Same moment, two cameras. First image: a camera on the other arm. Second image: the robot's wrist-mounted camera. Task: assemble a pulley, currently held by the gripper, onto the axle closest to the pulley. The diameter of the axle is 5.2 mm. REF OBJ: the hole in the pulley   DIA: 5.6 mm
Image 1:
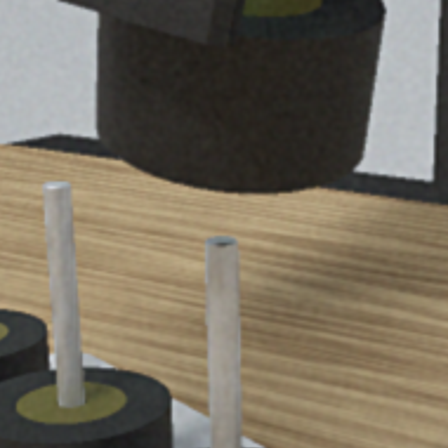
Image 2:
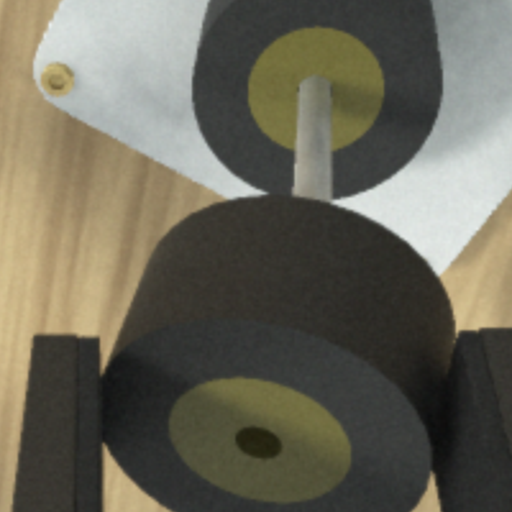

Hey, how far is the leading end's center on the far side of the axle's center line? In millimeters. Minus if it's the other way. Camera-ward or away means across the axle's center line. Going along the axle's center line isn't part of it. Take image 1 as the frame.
-2.6

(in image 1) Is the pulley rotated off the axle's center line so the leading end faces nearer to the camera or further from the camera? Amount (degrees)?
13° further

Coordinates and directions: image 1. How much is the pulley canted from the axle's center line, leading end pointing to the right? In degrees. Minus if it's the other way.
-6

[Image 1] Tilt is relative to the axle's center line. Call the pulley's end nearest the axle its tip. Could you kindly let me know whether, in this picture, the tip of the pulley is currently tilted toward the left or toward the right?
The tip is tilted toward the left.
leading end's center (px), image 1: (231, 138)
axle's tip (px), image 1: (221, 239)
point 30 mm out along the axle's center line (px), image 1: (217, 37)
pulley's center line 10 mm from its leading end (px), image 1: (237, 72)
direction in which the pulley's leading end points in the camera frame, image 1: [-0.13, 0.84, 0.52]
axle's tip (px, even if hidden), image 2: (311, 231)
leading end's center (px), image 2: (295, 314)
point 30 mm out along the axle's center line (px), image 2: (307, 362)
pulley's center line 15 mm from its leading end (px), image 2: (270, 401)
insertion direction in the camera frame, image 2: [0.13, -0.60, 0.79]
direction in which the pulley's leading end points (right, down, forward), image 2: [0.28, -0.72, 0.63]
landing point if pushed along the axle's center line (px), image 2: (298, 249)
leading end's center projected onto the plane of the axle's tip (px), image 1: (233, 243)
